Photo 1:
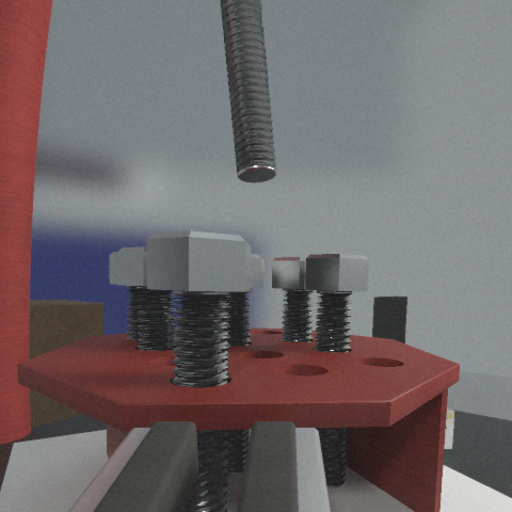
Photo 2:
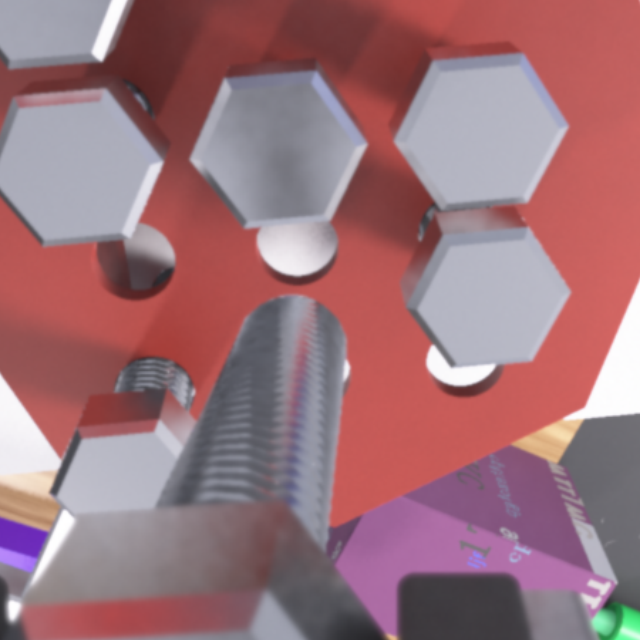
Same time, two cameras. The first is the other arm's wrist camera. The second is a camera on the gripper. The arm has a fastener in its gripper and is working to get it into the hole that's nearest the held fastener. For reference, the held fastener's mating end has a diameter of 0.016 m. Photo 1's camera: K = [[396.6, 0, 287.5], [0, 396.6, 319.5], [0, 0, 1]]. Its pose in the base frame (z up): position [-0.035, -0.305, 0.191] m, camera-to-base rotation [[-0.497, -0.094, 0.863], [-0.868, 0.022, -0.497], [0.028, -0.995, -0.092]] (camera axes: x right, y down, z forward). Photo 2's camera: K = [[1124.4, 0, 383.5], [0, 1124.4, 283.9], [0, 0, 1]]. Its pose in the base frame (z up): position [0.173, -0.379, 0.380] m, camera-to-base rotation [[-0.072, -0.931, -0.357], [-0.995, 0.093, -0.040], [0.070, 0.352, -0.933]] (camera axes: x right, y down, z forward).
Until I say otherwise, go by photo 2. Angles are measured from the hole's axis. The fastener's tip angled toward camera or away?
away
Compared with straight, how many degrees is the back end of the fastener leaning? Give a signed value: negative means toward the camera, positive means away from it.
-8°
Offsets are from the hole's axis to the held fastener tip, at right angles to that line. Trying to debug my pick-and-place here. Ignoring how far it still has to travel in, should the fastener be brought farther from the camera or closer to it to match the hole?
Farther
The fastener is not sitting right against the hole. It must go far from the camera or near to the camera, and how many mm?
Far from the camera, by 8 mm.
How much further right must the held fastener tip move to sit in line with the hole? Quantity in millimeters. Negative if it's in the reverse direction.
1
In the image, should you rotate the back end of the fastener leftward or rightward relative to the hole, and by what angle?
Rightward, 4°
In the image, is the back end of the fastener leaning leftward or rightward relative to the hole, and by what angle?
Leftward, 4°
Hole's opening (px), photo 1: [262, 354]
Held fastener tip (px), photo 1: [257, 176]
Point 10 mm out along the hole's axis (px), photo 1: [262, 328]
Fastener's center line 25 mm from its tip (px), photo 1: [251, 111]
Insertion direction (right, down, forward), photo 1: [-0.03, 1.00, 0.09]
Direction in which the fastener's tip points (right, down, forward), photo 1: [0.09, 1.00, 0.00]
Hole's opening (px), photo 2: [297, 247]
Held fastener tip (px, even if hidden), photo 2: [292, 346]
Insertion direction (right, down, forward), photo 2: [-0.07, -0.35, 0.93]
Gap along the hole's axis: 68 mm
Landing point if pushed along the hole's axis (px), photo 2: [294, 208]
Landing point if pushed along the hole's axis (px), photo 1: [253, 350]
